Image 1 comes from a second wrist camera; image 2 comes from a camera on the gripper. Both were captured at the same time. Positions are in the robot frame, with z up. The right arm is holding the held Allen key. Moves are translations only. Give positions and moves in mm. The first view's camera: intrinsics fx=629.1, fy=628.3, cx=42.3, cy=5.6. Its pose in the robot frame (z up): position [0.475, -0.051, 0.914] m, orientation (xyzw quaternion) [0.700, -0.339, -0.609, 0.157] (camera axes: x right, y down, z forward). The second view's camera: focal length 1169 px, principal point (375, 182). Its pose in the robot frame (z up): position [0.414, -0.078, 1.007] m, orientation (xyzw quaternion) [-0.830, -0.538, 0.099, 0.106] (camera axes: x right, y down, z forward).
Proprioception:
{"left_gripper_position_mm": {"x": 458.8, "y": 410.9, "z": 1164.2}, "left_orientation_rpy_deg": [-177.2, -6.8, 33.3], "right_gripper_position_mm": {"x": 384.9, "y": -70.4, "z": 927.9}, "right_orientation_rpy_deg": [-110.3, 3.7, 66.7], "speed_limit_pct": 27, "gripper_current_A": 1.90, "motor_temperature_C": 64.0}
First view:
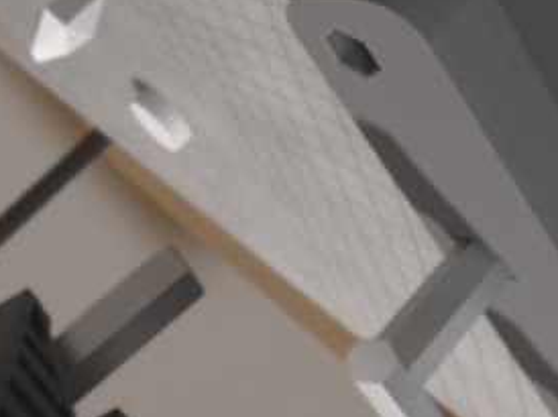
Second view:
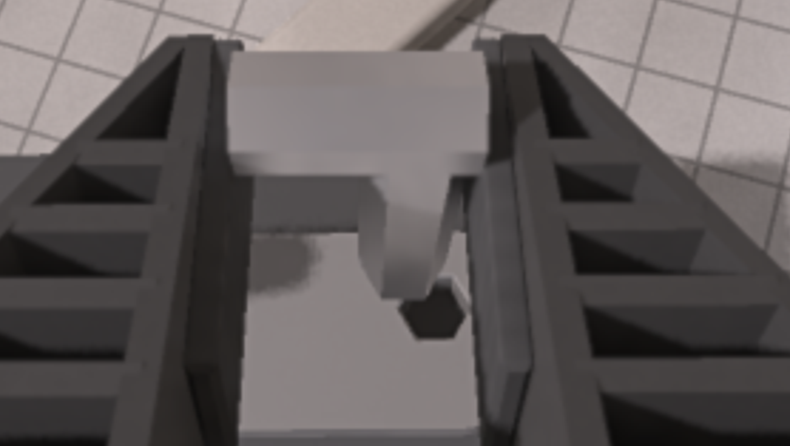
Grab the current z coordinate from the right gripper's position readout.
927.9
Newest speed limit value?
27%
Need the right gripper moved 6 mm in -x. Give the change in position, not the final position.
{"x": -6.0, "y": 0.0, "z": 0.0}
